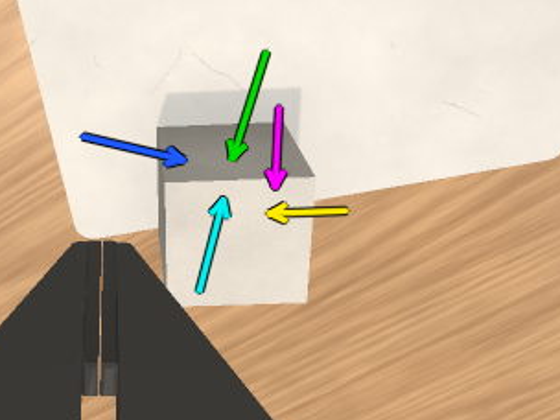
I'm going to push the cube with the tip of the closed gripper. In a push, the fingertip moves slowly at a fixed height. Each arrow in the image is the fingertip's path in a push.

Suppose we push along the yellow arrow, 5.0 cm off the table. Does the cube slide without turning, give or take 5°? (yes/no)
no
